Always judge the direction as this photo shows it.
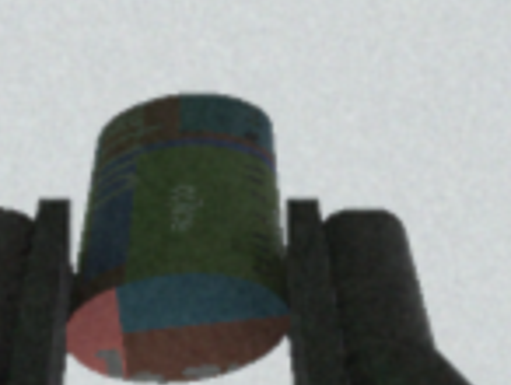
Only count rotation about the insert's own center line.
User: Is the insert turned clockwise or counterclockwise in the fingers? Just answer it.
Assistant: Counterclockwise
